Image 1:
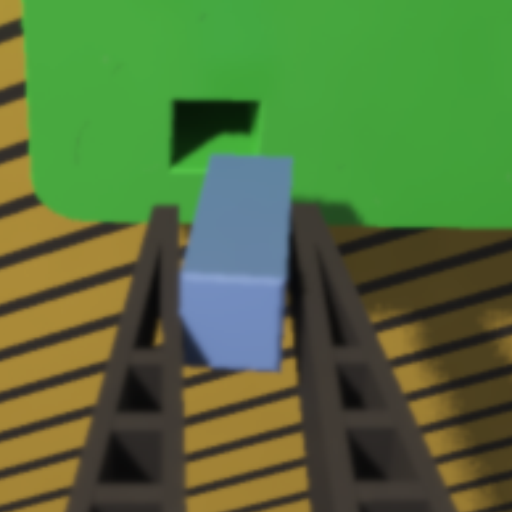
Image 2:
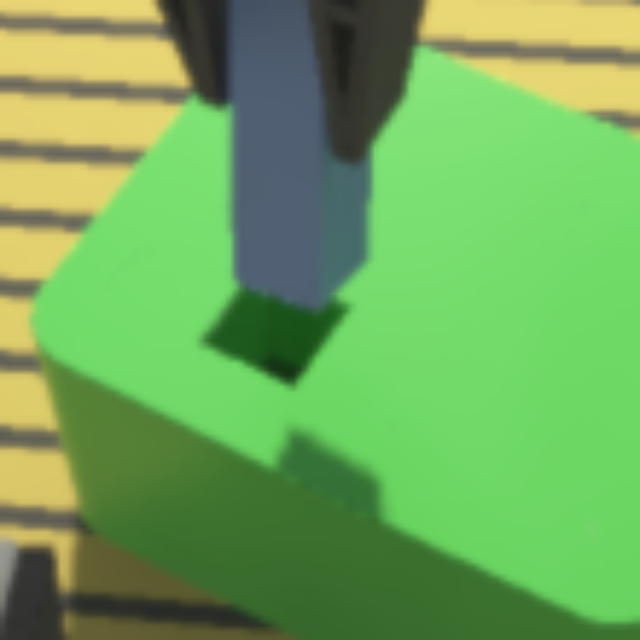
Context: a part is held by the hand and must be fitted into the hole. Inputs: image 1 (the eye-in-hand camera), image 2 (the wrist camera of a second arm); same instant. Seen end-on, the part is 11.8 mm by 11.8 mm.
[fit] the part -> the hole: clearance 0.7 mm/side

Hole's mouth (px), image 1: (215, 137)
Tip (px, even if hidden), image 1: (250, 193)
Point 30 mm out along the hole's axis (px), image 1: (223, 267)
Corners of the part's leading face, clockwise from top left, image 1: (215, 156), (288, 160), (285, 228), (213, 225)
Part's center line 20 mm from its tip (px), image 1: (243, 242)
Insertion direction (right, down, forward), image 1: [-0.01, -0.65, 0.76]
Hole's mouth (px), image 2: (275, 325)
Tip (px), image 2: (300, 275)
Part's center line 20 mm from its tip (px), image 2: (302, 129)
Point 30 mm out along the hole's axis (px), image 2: (256, 176)
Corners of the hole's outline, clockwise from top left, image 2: (258, 266), (349, 308), (293, 386), (201, 342)
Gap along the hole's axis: 14 mm
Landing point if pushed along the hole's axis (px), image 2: (308, 340)
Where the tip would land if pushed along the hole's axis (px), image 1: (245, 137)
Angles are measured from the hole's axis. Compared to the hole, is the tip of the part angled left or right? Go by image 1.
Right.
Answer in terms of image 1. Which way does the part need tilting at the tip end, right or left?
Left
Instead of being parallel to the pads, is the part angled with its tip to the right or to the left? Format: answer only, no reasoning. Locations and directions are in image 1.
Right
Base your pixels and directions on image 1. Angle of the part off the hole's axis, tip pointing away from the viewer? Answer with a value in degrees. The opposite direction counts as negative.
20.3
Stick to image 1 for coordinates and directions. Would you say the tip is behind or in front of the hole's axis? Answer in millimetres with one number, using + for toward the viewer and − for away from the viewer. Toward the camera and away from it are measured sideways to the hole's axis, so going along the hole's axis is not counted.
-1
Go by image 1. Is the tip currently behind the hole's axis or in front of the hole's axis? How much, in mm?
1 mm behind
